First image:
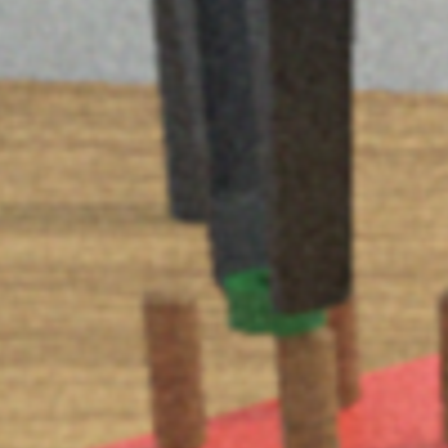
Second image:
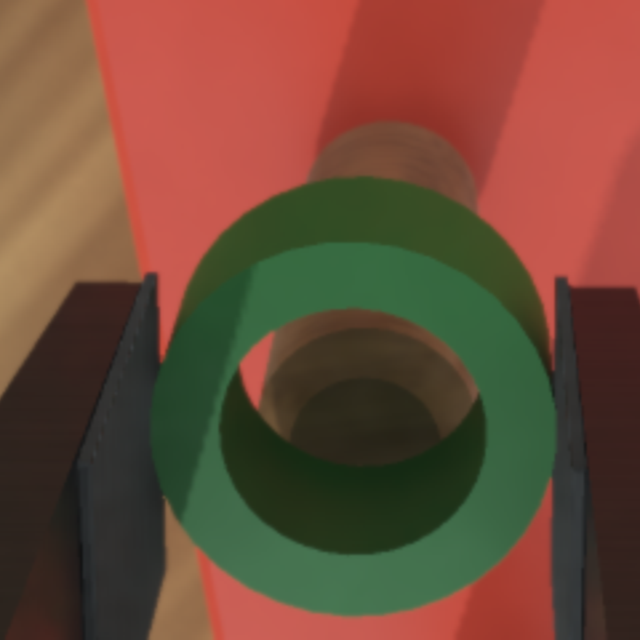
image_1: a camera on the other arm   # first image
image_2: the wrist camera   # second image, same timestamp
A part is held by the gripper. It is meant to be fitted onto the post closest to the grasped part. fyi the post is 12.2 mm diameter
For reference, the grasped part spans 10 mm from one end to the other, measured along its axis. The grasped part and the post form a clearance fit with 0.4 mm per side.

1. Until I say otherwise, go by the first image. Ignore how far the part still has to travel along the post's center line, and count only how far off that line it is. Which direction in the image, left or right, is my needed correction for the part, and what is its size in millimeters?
Right, 5.3 mm
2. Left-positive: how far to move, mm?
-5.3 mm
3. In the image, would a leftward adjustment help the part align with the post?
No
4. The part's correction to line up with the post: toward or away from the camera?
Away
